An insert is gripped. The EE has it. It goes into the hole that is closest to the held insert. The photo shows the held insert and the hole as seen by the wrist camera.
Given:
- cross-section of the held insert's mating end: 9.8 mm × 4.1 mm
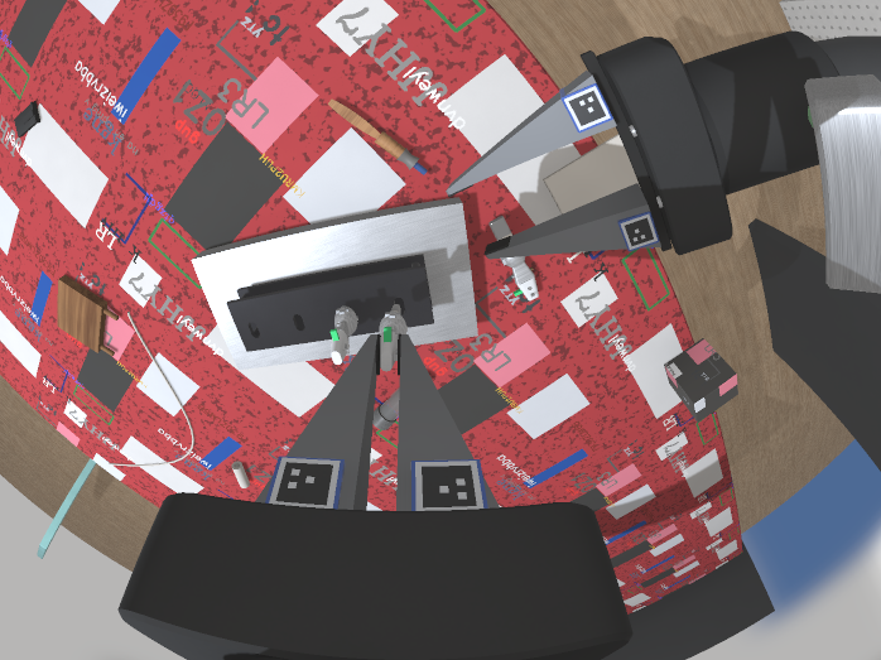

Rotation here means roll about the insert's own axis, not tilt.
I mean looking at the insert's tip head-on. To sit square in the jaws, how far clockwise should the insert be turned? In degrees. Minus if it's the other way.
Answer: 0

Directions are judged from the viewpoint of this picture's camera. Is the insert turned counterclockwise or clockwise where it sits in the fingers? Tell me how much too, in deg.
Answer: 0°

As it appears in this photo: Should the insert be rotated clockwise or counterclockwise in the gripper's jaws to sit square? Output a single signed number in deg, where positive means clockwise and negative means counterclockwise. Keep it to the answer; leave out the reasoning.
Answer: 0
